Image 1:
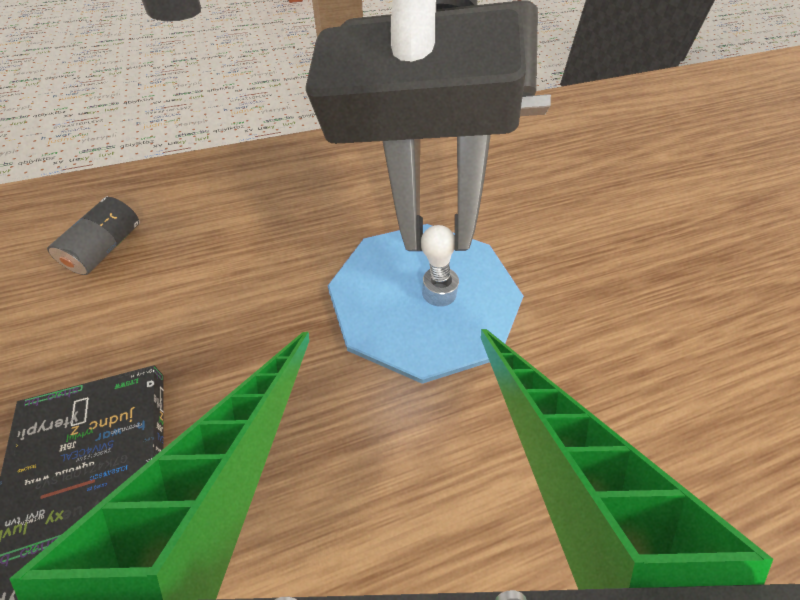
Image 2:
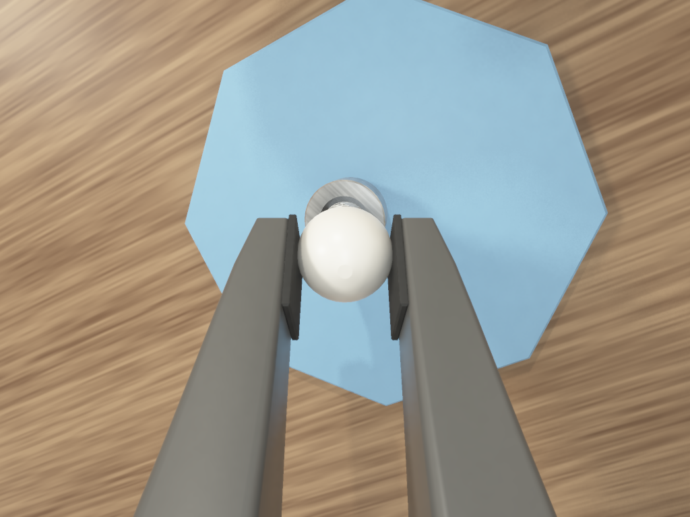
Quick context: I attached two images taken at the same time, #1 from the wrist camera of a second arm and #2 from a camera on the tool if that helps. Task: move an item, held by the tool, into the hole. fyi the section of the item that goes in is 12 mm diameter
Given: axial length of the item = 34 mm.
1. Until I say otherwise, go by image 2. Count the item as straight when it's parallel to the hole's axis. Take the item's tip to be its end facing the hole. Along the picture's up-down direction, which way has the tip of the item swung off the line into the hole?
Upward

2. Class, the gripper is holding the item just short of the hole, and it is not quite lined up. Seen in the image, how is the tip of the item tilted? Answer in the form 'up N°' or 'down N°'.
up 6°

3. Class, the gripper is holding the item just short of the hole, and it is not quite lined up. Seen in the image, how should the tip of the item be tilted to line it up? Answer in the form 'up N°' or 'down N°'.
down 6°

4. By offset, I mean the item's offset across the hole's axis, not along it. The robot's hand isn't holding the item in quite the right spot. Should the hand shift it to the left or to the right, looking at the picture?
It should shift it to the left.

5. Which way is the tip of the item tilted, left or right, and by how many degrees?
Left, 8 degrees
